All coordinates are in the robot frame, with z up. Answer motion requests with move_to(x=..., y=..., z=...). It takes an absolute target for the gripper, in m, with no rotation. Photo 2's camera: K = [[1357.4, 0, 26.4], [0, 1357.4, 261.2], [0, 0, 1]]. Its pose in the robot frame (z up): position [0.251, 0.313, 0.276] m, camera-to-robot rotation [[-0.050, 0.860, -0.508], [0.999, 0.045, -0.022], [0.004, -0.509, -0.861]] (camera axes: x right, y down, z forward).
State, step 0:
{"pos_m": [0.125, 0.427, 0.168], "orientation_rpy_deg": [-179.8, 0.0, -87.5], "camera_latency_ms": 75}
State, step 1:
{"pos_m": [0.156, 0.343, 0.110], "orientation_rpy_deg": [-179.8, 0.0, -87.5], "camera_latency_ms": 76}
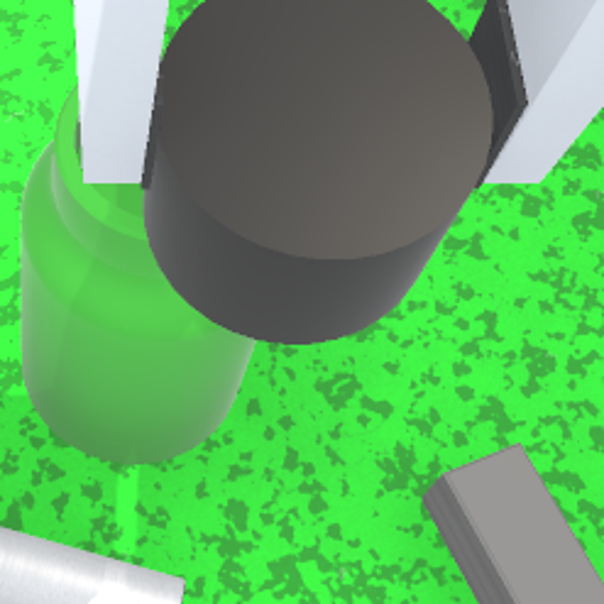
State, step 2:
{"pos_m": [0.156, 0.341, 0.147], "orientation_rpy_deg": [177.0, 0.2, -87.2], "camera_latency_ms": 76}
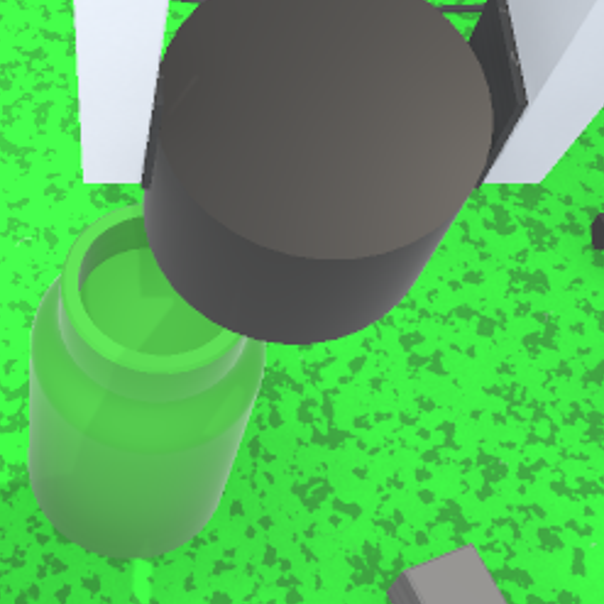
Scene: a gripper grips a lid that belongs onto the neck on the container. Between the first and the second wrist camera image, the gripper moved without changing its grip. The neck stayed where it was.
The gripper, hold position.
move_to(x=0.156, y=0.341, z=0.147)

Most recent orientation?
[177.0, 0.2, -87.2]
